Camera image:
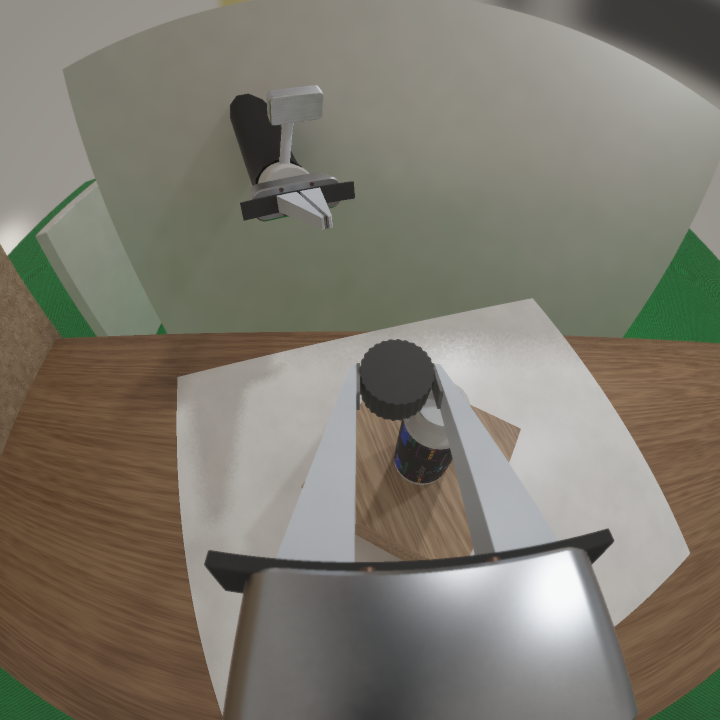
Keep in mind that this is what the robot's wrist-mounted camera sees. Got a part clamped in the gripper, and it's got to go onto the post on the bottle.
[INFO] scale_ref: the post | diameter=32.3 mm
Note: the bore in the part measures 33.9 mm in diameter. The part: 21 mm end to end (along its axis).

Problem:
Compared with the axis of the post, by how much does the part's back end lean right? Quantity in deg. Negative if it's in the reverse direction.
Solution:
+2

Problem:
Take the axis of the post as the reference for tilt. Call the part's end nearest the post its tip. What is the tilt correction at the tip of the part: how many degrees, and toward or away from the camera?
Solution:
6° toward the camera

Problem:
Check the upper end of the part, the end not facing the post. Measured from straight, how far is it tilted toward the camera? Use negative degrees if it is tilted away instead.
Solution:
6°
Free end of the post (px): [443, 402]
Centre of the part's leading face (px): [394, 388]
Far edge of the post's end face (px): [447, 381]
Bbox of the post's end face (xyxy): [417, 380, 469, 426]
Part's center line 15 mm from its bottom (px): [396, 375]
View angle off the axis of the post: 34°
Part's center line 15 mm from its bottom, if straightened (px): [396, 372]
